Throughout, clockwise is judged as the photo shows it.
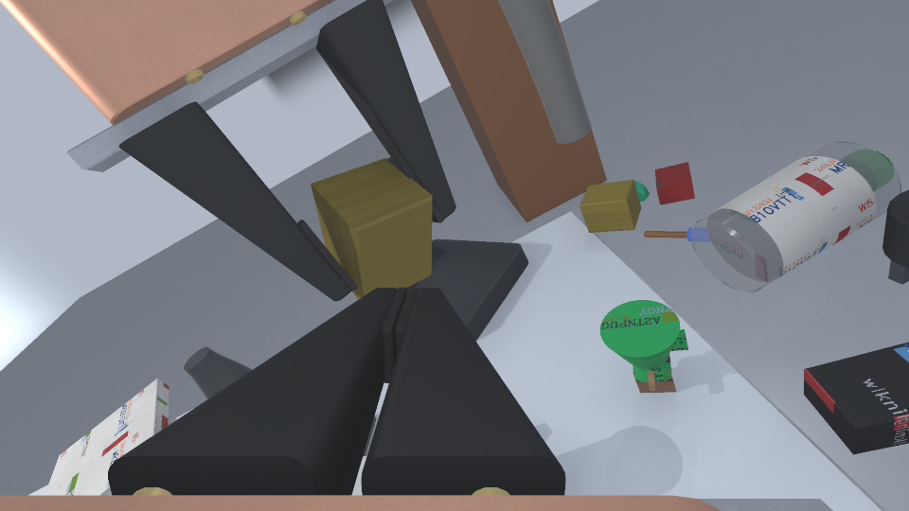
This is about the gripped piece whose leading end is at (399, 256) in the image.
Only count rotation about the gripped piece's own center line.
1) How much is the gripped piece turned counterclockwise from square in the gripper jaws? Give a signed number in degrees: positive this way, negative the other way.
-18.4
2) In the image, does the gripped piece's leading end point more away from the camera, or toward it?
toward
